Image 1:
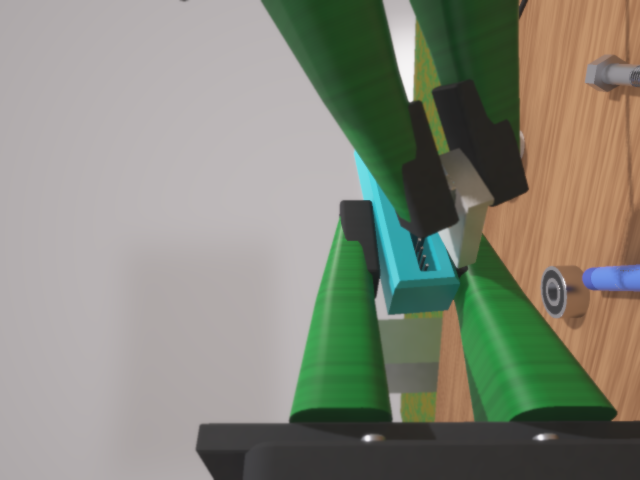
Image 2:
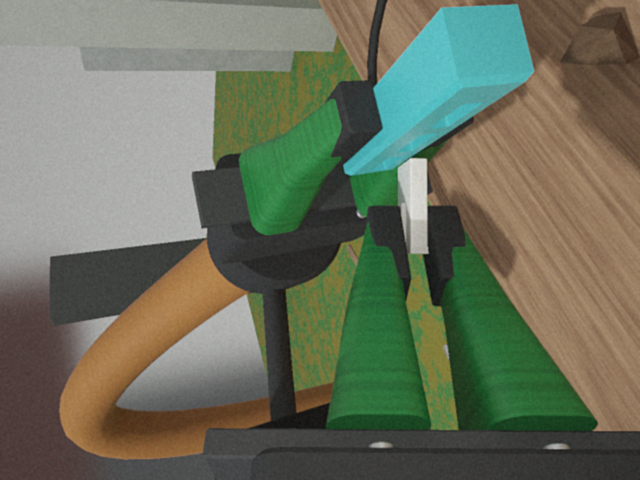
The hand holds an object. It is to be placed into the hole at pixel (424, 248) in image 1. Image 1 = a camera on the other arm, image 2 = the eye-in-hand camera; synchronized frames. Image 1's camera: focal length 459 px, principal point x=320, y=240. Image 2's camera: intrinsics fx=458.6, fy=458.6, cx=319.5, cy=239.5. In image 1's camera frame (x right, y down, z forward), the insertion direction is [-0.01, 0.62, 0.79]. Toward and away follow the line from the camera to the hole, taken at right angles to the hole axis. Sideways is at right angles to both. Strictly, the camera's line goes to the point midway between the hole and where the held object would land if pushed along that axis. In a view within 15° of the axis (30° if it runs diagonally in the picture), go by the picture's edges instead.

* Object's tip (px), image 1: x=454, y=244
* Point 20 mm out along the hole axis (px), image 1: x=439, y=200
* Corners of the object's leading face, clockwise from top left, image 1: x=434, y=226, x=452, y=220, x=476, y=262, x=457, y=269
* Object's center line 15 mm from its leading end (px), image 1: x=459, y=213
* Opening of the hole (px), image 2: x=387, y=163
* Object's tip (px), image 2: x=411, y=162
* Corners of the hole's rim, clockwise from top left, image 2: x=370, y=171, x=388, y=157, x=405, y=155, x=386, y=168
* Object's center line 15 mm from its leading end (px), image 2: x=412, y=208
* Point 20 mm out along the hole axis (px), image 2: x=400, y=223
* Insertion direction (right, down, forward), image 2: [-0.20, -0.98, 0.07]
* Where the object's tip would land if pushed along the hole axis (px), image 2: x=411, y=160
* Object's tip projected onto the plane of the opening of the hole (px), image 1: x=454, y=246

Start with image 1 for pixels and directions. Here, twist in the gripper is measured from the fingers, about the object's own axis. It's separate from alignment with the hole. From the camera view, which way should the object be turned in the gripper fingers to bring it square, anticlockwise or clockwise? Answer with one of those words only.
anticlockwise

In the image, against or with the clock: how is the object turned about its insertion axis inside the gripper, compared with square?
with the clock

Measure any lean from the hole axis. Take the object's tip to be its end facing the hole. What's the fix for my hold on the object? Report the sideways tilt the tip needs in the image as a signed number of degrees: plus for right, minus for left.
-7°

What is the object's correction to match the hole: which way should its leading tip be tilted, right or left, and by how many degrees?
Left, 7 degrees

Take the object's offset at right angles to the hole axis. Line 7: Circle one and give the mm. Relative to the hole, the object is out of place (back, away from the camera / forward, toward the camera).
Back, away from the camera, 4.3 mm

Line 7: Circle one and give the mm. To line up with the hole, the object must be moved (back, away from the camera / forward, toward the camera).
Forward, toward the camera, 4.3 mm

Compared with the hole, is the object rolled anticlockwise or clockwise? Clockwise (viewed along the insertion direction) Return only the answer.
Anticlockwise

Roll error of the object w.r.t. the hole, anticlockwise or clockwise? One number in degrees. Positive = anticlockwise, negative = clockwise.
10

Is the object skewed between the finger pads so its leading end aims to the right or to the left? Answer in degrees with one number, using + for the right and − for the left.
0

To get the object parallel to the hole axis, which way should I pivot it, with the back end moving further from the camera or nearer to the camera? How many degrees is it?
Further, 10°

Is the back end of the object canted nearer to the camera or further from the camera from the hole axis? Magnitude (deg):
Nearer, 10°

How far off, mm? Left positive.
-7.5 mm

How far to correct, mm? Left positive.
7.5 mm

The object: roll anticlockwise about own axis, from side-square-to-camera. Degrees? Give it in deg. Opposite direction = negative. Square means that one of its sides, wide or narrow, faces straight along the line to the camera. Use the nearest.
31

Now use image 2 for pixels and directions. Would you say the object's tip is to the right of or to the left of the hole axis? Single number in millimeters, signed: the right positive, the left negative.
7.7

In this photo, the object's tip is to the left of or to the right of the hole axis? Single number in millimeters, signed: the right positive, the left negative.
7.7
